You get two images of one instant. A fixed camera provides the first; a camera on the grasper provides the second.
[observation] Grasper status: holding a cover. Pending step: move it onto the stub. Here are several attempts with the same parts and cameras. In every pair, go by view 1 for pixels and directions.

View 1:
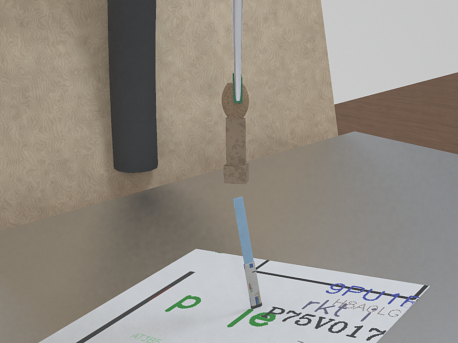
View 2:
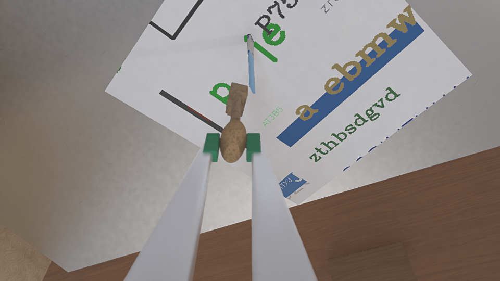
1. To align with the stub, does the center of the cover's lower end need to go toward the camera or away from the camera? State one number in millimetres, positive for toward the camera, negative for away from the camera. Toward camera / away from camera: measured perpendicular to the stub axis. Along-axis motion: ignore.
11
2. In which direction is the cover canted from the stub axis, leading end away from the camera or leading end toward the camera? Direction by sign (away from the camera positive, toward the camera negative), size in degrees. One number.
-1
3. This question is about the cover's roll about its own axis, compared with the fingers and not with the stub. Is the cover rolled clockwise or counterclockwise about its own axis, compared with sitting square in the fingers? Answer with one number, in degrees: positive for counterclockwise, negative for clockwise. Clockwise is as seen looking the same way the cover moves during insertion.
-14
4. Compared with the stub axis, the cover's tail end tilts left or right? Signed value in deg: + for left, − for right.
-9
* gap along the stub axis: 10 mm

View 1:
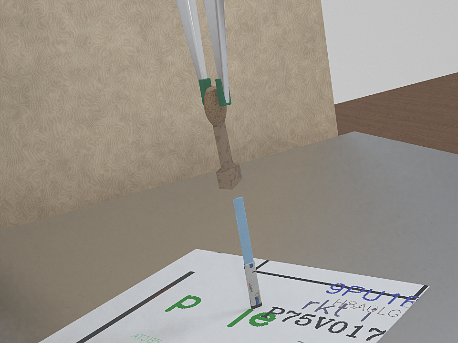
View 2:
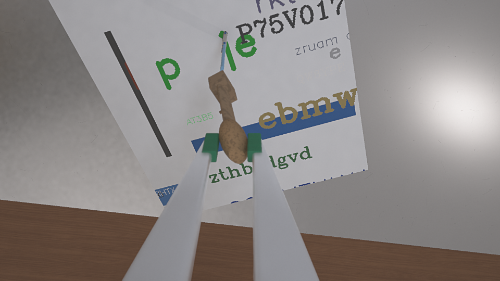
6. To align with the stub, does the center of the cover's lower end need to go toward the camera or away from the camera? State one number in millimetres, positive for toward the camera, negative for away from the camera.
-2
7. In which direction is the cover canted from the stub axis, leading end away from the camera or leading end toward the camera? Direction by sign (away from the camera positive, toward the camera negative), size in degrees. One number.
10
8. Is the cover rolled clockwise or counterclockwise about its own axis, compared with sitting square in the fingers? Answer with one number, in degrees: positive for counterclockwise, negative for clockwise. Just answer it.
26
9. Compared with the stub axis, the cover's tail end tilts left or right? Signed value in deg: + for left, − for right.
1
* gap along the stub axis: 13 mm

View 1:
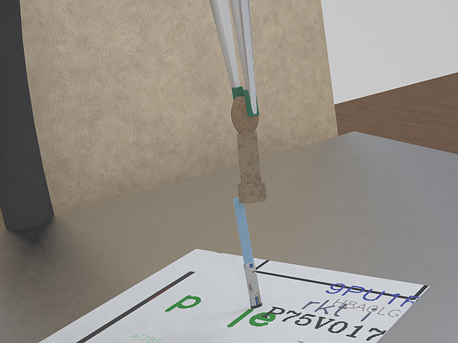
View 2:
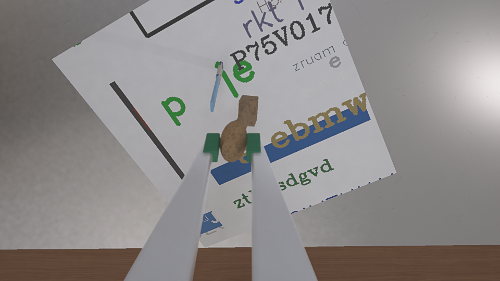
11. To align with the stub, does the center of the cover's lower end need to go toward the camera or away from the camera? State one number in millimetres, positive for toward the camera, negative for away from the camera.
-26
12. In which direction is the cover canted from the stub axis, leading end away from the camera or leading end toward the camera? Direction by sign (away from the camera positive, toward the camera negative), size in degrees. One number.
-10
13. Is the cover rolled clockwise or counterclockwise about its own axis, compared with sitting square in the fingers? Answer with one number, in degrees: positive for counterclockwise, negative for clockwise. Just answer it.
-3
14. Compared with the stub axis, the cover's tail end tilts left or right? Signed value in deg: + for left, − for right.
-4
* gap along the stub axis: 3 mm

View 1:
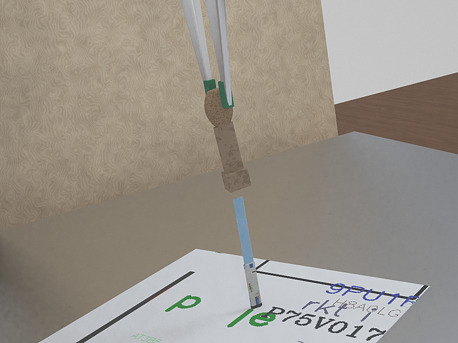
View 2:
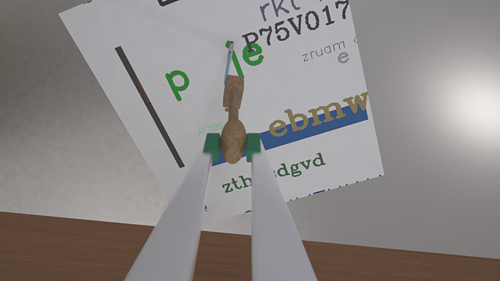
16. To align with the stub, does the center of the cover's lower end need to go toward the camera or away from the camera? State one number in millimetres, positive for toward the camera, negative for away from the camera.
-6
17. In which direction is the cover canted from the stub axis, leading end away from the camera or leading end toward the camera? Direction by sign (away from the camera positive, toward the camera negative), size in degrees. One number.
5
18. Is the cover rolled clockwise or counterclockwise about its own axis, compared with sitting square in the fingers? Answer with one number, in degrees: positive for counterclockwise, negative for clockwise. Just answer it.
-10
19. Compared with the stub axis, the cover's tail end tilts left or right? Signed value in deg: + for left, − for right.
4
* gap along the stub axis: 11 mm

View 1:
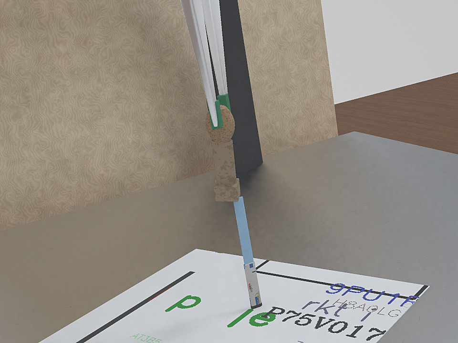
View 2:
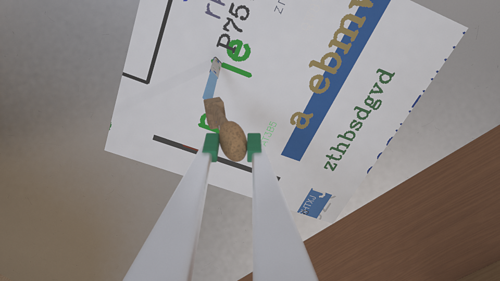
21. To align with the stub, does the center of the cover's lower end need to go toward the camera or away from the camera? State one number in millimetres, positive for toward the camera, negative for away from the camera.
-2
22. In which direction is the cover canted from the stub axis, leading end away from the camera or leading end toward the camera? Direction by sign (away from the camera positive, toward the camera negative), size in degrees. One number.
17
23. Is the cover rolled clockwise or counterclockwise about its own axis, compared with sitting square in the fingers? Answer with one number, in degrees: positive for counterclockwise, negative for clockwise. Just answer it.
7
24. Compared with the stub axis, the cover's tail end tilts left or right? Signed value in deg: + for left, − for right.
-3
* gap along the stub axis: 3 mm

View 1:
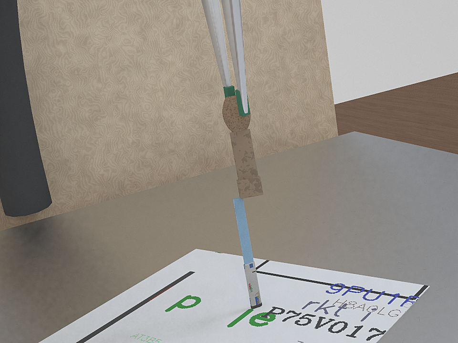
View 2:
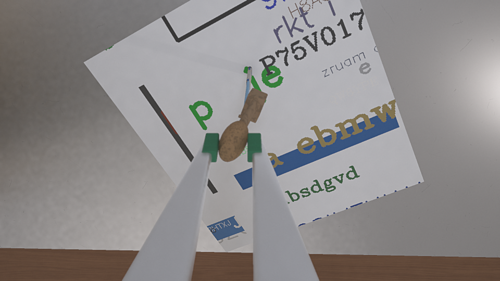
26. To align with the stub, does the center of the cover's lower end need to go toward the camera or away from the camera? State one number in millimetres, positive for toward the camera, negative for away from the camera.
-4
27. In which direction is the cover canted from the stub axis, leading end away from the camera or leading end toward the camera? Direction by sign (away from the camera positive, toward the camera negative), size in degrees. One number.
-10
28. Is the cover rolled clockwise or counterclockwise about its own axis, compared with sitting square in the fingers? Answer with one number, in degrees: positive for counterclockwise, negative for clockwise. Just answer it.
-20
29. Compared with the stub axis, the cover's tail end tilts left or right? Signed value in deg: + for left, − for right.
1
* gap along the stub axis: 1 mm
